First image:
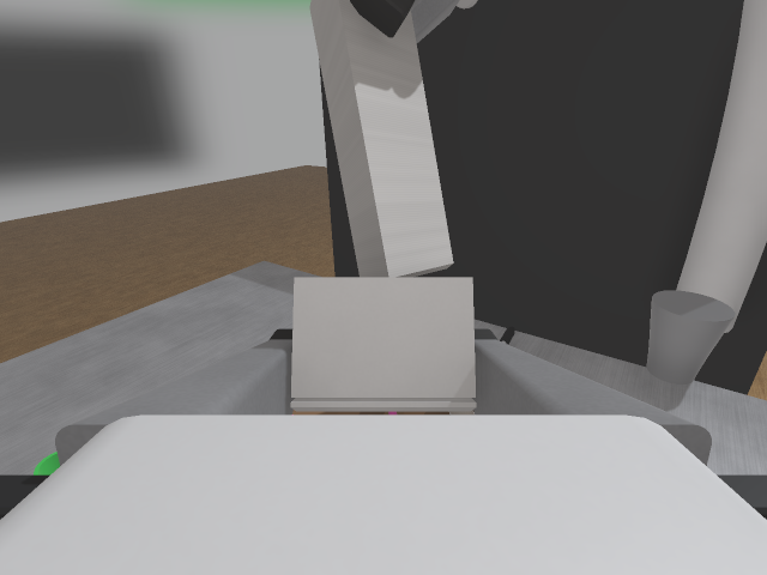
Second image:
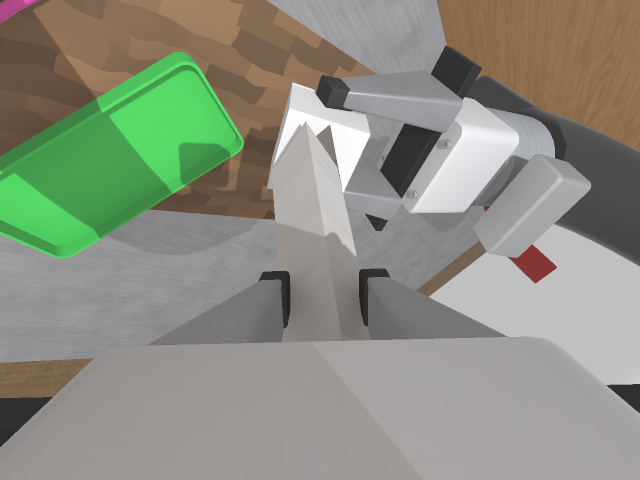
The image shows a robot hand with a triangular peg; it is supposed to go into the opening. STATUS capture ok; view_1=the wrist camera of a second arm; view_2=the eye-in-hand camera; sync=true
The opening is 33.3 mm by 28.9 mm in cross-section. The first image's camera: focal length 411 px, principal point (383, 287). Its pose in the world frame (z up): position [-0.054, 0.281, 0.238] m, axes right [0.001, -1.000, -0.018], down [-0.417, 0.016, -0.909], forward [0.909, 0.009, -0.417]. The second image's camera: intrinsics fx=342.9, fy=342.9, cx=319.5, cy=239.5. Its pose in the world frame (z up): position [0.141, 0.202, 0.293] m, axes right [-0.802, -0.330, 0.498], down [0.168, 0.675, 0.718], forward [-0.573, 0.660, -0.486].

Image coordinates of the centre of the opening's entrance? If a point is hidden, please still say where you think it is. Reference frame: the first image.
(383, 286)

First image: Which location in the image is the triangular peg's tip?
(401, 277)

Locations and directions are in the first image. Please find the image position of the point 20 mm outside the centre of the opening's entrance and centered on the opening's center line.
(383, 215)

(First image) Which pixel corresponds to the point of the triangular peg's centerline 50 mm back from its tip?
(370, 102)

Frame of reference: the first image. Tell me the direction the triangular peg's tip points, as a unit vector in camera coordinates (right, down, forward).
[0.18, 0.98, 0.07]

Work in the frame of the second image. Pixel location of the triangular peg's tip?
(304, 152)

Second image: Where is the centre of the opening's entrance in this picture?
(315, 162)

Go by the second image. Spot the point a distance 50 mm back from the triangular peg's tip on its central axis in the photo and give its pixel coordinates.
(319, 251)

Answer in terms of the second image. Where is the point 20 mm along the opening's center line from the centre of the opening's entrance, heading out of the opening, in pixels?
(315, 188)

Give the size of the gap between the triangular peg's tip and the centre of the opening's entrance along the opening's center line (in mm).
3.4 mm

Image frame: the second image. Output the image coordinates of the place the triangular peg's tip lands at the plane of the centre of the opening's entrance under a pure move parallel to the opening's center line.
(304, 148)

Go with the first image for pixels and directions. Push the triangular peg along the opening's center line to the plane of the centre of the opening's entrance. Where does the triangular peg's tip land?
(401, 289)

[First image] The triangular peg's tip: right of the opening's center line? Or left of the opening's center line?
right

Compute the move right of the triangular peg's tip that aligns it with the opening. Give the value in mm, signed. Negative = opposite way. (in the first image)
-5.1

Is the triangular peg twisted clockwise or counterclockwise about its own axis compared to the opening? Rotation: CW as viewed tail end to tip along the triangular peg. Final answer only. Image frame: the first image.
counterclockwise

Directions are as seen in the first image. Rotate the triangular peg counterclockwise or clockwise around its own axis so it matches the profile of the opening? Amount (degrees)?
clockwise, 17°

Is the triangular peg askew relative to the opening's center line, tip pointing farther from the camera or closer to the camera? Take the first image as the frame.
farther

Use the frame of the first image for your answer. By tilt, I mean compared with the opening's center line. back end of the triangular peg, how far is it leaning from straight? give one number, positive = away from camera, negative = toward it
-11°

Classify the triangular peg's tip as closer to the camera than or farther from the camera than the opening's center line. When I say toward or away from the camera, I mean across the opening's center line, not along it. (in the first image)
farther

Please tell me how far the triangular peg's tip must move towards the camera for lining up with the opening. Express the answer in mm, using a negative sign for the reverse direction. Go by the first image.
6.8

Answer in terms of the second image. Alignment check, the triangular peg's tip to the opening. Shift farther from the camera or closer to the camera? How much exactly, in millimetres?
farther, 6.9 mm

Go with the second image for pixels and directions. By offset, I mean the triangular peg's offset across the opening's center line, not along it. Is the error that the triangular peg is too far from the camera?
No

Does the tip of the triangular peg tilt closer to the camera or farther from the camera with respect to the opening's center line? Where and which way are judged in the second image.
closer

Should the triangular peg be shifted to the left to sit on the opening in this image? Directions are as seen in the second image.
No

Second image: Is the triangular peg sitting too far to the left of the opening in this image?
Yes
